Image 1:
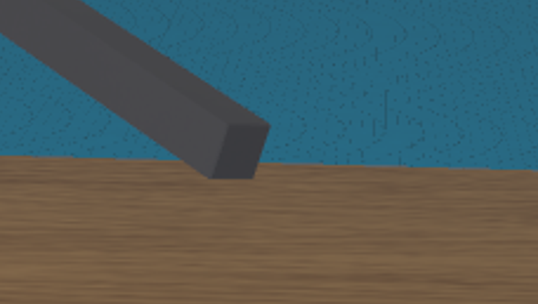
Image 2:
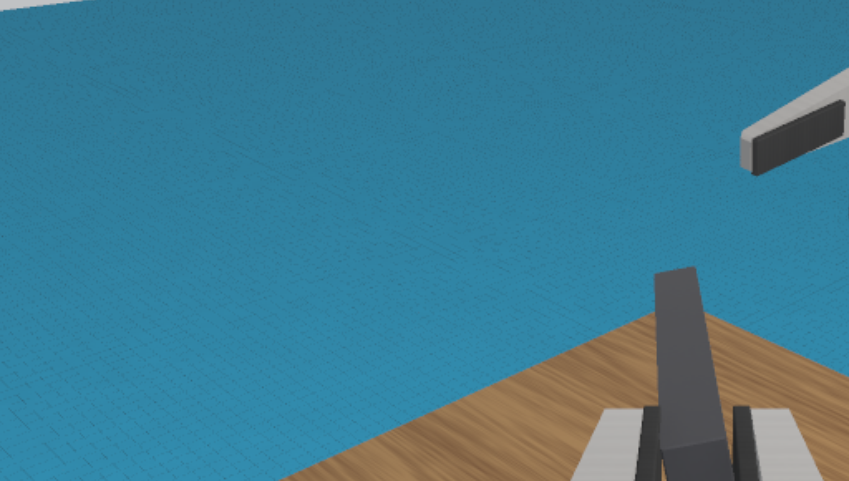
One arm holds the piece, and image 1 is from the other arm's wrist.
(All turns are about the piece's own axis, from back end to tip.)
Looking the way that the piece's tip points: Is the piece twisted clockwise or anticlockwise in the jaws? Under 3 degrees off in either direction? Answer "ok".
anticlockwise

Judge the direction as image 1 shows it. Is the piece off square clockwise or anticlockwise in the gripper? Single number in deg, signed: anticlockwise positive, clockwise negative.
-10

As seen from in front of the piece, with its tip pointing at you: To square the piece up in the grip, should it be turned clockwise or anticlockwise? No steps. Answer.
anticlockwise

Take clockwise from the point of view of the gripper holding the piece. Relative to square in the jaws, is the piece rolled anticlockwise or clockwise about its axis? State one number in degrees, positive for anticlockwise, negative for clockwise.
10
